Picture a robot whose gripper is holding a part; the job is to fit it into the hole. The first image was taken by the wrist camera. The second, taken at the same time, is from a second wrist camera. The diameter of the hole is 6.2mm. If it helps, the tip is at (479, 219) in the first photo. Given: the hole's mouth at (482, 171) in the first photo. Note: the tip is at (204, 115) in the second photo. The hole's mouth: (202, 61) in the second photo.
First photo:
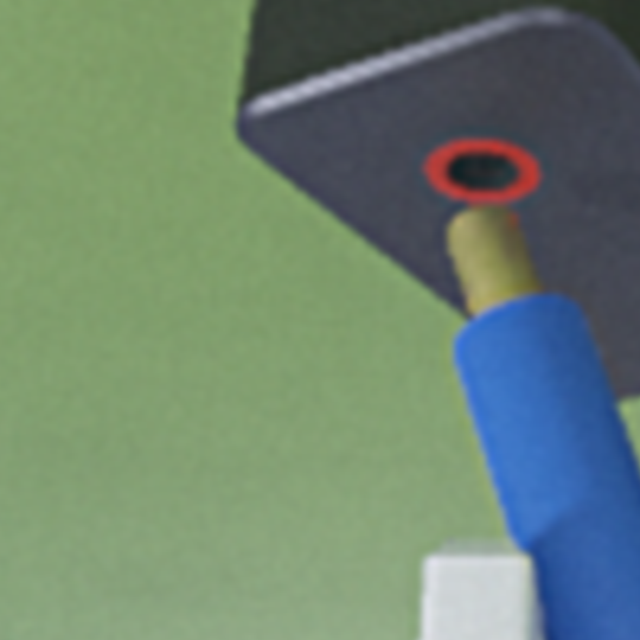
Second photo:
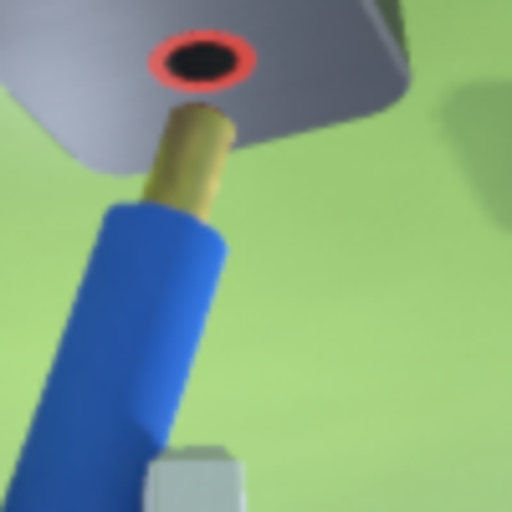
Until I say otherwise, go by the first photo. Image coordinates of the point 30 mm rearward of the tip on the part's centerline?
(598, 566)
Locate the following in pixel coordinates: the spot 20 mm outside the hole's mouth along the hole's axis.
(469, 404)
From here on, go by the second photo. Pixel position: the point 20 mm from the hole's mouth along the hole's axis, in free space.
(215, 282)
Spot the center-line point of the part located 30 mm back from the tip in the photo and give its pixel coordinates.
(89, 460)
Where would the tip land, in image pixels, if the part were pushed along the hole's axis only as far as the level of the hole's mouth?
(201, 66)
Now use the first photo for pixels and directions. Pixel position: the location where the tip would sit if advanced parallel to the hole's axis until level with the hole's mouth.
(482, 167)
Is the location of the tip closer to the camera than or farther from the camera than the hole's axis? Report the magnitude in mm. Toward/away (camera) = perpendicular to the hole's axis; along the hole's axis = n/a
Closer, 0.6 mm
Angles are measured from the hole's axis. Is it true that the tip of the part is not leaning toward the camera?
Yes
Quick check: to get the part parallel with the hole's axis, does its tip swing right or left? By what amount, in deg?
Right, 18°
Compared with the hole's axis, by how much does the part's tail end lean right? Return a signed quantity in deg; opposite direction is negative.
+18
